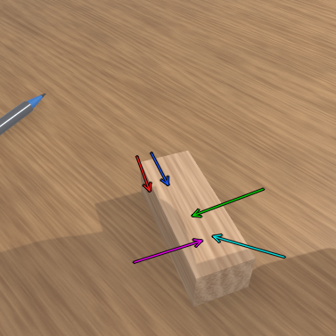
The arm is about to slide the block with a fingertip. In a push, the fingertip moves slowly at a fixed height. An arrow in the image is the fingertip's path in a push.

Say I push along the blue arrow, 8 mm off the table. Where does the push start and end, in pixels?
From [151, 153] to [167, 184]

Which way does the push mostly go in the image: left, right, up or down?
down

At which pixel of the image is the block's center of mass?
[190, 220]

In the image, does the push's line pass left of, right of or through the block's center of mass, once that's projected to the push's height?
Through it

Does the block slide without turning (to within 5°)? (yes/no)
yes
